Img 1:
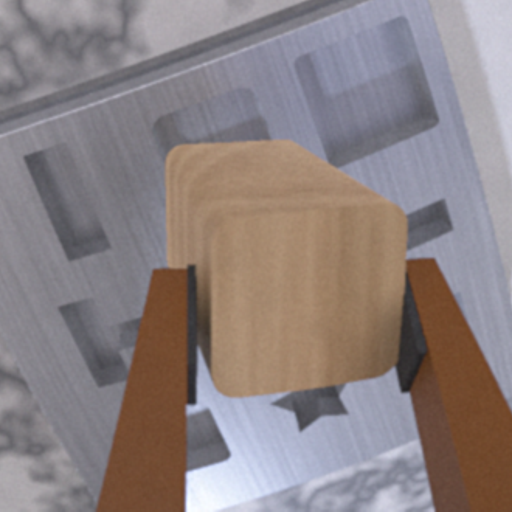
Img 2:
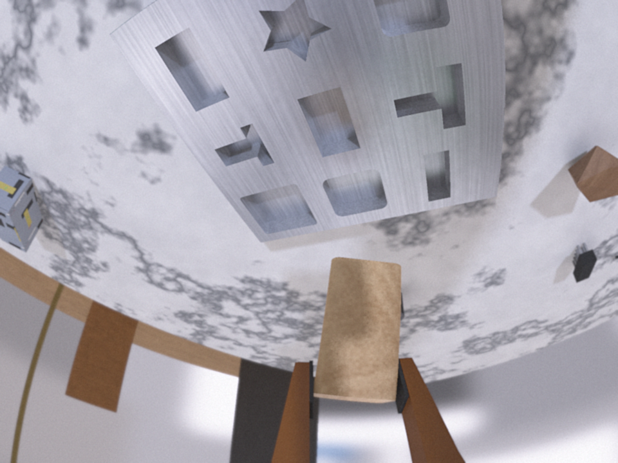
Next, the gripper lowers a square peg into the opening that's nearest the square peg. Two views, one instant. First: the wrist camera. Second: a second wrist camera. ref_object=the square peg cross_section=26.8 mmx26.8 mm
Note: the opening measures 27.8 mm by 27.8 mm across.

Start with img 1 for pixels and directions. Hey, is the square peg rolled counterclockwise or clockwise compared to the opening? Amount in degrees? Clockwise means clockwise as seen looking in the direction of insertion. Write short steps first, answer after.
Across its tip, its midline runs from (166, 212) to (301, 203)
Matched to the opening, that would run from (170, 234) to (297, 182)
So it's rolled about 20° clockwise
So: 20 degrees clockwise
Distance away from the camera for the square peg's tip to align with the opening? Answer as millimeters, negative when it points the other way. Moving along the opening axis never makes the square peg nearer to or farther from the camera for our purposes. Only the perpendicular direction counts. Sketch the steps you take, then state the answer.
Img 1: tip at (234, 208), opening at (218, 151)
Img 2: tip at (363, 275), opening at (356, 194)
Let g be the gap along the axis, d the offset away from img 1's camera, and s the offset to the right in img 1
s ≈ -0.1 mm
In img 1 it looks 11.7 mm out along the axis: 0.3 g + 0.96 d = 11.7
In img 2 it looks 32.6 mm out along the axis: 0.71 g - 0.7 d + 0.07 s = 32.6
Solving: g = 44.3 mm, d = -1.7 mm
So: +1.7
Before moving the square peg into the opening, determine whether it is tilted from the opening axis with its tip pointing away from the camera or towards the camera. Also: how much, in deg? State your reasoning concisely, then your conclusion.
If it were straight, the square peg would be seen about 22° from end-on
It's seen about 20° from end-on
Its tail end leans 22 - 20 = 2° towards the camera, so its tip points away from the camera
So: 2 degrees away
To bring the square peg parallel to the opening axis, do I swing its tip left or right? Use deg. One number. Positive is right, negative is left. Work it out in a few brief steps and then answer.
Tip at (234, 208)
30 mm back along its center line: (274, 258)
If it were straight, that would be at (254, 275)
The difference has a component of 24.3 px right
At about 6.43 px/mm, that's 24.3 / 6.43 = 3.8 mm
Its tail end leans asin(3.8 / 30) = 7° that way, so its tip points left
So: +7
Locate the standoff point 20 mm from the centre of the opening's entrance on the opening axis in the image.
(226, 176)
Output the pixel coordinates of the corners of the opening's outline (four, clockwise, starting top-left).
(147, 120), (252, 82), (287, 180), (185, 217)
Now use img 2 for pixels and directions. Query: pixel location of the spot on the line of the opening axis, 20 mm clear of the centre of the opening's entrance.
(358, 226)
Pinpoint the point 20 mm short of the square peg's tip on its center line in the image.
(359, 322)
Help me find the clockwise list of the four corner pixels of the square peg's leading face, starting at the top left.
(331, 255), (403, 263), (388, 291), (328, 284)
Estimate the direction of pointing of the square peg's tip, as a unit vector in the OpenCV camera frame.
[0.15, -0.82, 0.56]
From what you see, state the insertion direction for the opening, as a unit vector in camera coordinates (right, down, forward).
[0.04, -0.77, 0.63]
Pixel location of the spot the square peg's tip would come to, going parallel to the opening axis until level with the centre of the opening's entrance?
(357, 196)
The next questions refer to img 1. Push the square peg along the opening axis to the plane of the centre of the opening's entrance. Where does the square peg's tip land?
(216, 146)
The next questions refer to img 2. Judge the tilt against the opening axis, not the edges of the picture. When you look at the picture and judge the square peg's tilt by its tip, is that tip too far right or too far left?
The tip is too far right.
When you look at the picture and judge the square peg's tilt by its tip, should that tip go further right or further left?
The tip should go further left.
